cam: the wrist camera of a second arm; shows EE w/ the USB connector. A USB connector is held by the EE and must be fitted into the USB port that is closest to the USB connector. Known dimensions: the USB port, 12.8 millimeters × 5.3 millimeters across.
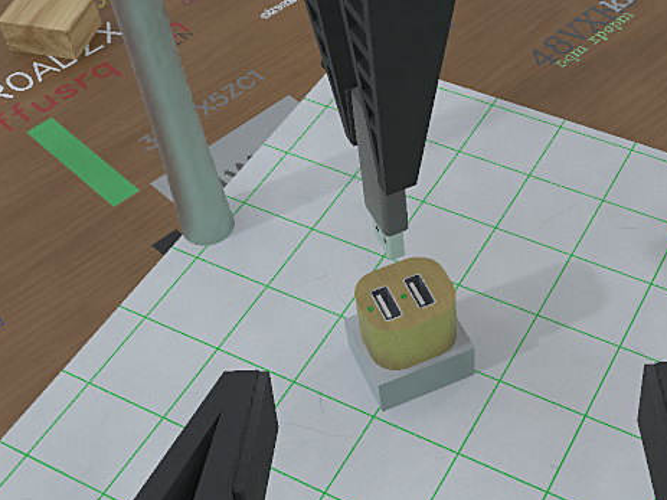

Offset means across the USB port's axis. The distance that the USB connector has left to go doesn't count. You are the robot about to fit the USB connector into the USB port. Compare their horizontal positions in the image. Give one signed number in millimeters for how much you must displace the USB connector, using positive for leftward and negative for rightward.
+3 mm
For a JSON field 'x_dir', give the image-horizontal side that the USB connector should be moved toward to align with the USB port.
left
